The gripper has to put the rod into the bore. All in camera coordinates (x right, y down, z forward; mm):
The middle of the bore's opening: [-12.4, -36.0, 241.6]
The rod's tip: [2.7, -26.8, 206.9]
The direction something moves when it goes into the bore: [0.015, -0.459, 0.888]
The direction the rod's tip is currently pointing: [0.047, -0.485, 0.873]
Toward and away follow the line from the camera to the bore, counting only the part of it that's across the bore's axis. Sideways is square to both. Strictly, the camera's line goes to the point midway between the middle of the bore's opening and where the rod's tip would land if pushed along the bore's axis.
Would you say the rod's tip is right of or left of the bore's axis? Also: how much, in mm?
right, 14.7 mm
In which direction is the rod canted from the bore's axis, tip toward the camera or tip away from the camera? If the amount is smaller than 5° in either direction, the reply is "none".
none
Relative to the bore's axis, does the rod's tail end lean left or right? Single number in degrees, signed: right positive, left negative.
-2
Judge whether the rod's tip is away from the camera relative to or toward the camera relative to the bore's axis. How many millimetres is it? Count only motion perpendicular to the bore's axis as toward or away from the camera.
toward, 9.4 mm
